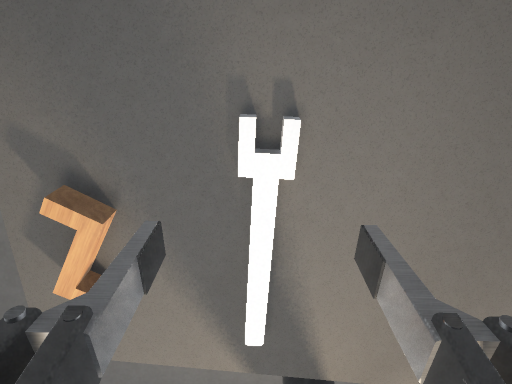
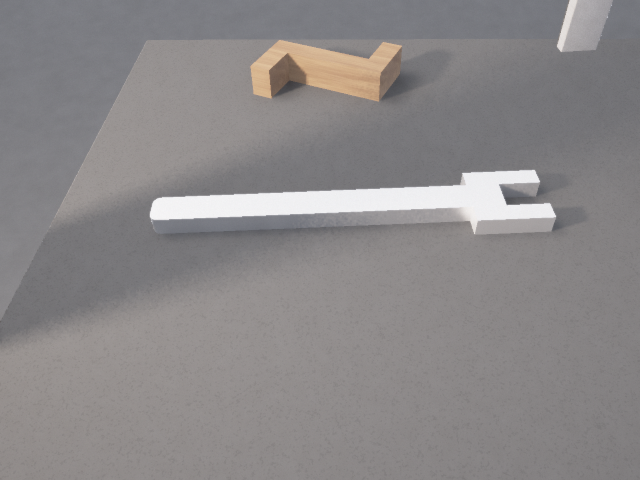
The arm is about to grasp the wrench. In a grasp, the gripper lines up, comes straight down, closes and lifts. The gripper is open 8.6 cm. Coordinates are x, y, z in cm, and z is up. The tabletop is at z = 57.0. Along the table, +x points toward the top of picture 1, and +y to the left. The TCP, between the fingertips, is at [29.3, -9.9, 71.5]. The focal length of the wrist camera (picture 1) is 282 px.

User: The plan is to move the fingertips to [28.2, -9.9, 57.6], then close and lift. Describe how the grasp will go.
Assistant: It swings in the fingers, since they grip too far from its center of mass.

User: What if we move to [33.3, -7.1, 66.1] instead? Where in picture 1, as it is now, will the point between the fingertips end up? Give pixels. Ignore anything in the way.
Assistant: [210, 124]

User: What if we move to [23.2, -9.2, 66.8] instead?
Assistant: [249, 274]

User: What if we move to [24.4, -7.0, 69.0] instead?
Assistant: [210, 283]

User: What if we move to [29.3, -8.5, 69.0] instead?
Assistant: [233, 212]

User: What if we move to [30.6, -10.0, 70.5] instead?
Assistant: [262, 203]

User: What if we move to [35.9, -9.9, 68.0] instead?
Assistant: [261, 76]

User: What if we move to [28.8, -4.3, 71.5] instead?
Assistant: [136, 248]
